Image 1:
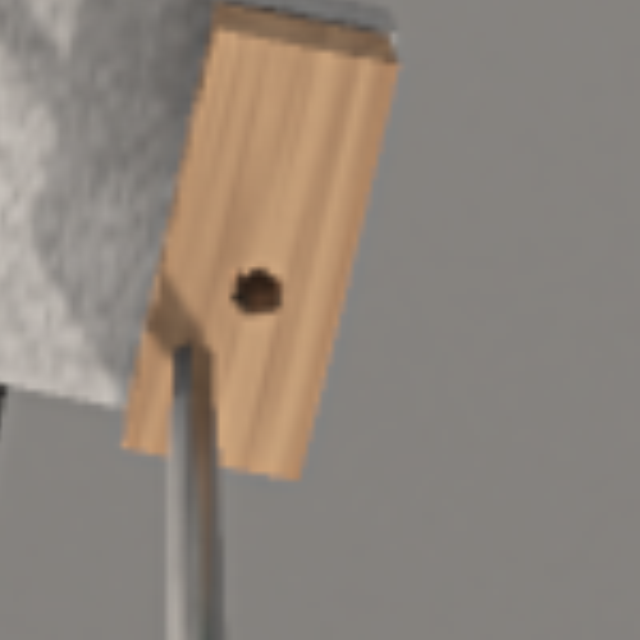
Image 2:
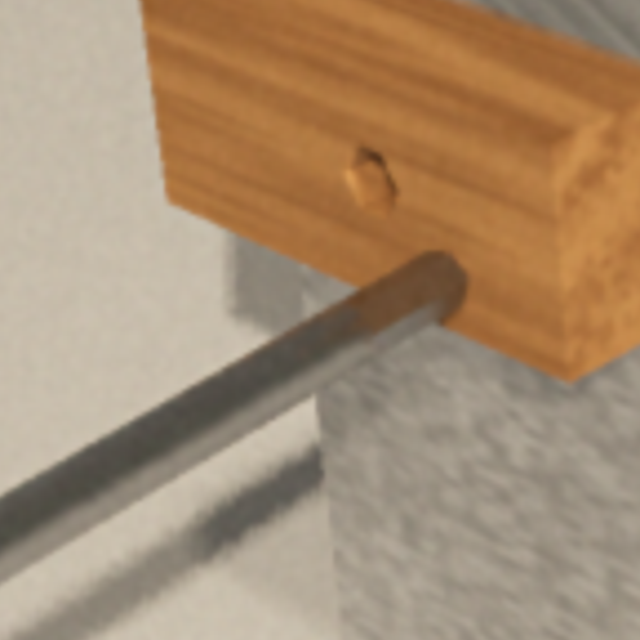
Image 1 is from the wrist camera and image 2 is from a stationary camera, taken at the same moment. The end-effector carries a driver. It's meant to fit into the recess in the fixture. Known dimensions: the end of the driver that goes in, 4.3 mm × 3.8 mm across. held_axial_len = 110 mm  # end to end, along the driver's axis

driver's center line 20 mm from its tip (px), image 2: x=241, y=398
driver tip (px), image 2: x=447, y=276
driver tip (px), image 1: x=192, y=358
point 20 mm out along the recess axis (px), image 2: x=128, y=293
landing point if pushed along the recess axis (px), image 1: x=192, y=356
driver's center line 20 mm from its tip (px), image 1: x=194, y=472
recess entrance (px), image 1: x=256, y=291

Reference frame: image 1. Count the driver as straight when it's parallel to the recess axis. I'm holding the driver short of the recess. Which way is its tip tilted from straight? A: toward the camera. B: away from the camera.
A
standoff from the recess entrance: 0 mm

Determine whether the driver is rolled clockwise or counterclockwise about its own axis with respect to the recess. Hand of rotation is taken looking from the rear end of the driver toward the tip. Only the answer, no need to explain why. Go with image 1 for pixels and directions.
counterclockwise

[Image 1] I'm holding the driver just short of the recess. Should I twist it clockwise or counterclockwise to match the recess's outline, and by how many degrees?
Clockwise, 12 degrees.
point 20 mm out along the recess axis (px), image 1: x=262, y=367

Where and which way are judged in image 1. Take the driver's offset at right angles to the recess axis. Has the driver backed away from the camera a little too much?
Yes

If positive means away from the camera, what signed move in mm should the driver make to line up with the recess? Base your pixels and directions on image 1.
-6 mm
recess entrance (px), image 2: x=370, y=182

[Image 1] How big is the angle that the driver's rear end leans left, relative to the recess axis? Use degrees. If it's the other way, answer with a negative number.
0
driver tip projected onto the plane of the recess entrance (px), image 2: x=452, y=274

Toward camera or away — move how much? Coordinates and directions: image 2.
4 mm away from the camera.

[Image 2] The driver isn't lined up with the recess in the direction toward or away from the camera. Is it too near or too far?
Too near
